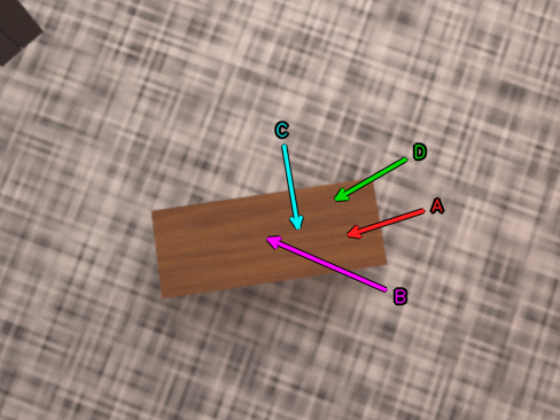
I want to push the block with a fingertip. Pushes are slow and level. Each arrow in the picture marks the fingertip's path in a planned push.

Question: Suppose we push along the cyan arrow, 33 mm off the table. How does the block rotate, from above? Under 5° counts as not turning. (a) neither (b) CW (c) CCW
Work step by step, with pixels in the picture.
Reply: The push goes from (284, 146) to (297, 227).
In the picture, it goes mostly down.
The center of mass is at (268, 238).
The push's line passes right of the center of mass.
Pushing down, right of the center of mass, turns it clockwise.
Answer: b
